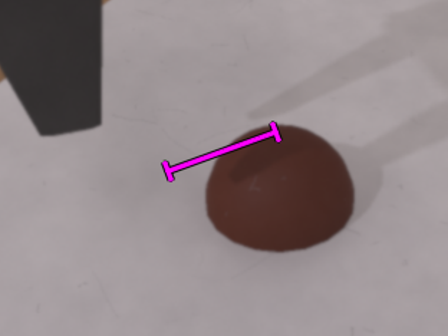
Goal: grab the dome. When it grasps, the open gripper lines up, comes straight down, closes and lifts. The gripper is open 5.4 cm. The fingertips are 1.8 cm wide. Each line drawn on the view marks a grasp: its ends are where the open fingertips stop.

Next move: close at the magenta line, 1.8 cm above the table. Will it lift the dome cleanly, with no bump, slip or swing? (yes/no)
no
